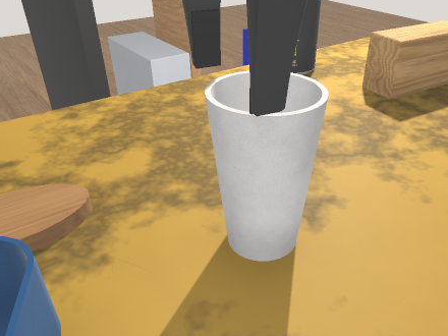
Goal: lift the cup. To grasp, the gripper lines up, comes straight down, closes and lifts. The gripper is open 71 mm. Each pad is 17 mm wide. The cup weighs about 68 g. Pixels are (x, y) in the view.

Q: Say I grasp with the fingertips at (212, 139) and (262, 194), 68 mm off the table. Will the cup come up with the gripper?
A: Yes.
